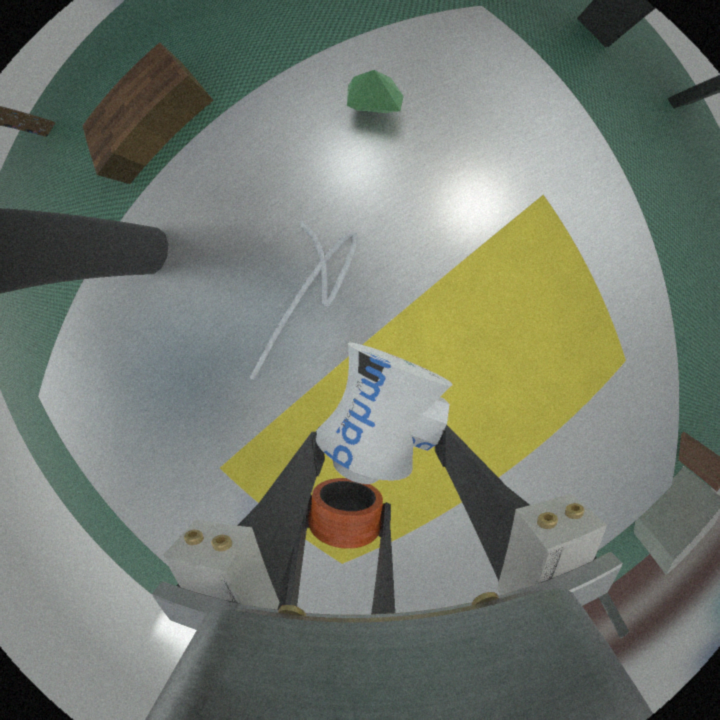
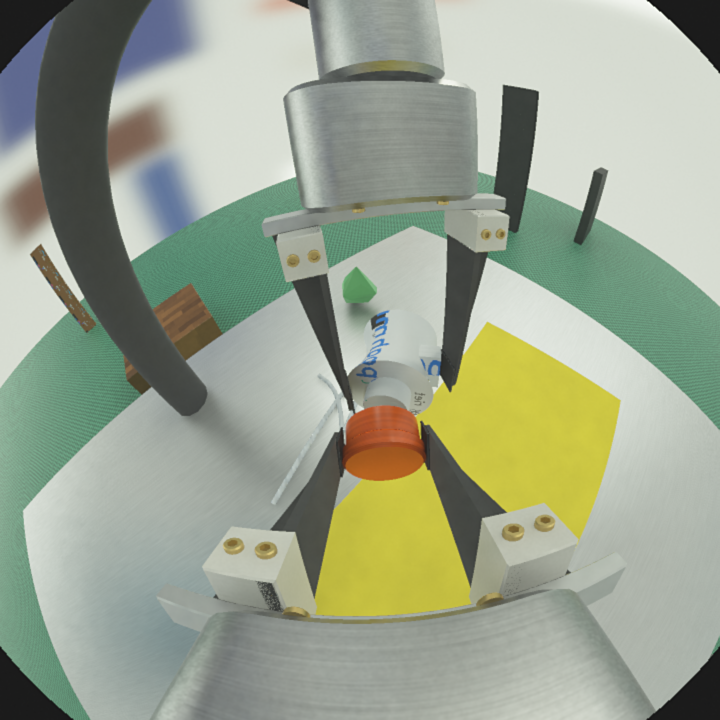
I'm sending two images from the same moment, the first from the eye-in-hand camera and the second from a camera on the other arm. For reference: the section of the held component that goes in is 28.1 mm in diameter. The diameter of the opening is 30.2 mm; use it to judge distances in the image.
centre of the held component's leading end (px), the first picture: (356, 469)
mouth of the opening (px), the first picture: (347, 495)
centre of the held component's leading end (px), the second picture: (385, 409)
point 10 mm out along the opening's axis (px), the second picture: (380, 412)
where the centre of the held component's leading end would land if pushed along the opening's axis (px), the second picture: (387, 430)
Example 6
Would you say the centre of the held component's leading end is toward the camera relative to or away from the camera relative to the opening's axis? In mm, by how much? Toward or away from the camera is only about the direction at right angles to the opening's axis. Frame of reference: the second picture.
away, 4 mm
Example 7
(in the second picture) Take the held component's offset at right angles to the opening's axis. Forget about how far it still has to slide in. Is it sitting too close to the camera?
No
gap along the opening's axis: 15 mm
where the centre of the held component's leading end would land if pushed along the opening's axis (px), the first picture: (353, 491)
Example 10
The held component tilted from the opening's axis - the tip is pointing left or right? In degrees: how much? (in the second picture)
left, 15°
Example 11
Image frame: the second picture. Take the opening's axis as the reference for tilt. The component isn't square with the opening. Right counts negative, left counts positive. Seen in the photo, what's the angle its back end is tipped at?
-15°
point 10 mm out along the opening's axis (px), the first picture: (349, 480)
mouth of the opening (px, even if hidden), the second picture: (381, 427)
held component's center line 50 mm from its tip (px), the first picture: (390, 387)
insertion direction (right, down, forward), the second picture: [0.02, 0.68, -0.73]
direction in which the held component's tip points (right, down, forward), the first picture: [-0.35, 0.93, 0.13]
